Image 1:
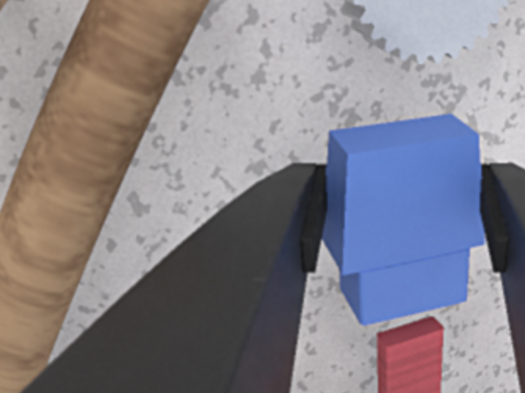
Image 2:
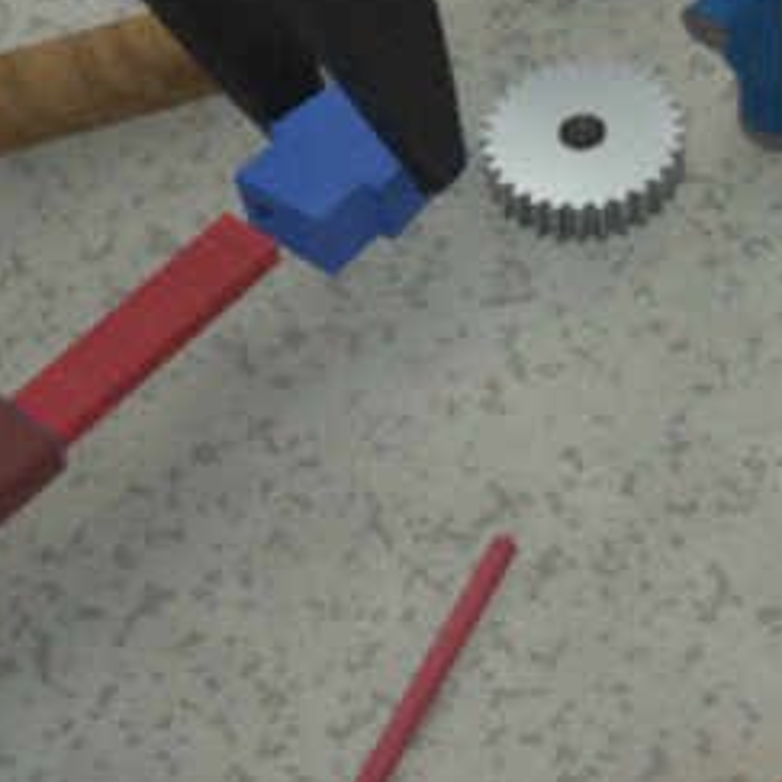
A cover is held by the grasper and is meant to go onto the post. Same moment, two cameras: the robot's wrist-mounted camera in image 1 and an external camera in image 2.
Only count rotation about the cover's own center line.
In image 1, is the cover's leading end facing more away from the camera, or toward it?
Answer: Away
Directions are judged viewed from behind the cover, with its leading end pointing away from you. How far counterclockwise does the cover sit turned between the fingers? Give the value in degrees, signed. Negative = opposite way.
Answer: 21
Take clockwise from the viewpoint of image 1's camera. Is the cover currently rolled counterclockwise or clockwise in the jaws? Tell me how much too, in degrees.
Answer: Counterclockwise, 21°
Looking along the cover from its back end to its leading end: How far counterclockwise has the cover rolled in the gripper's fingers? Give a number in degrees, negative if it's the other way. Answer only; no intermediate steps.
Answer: 21
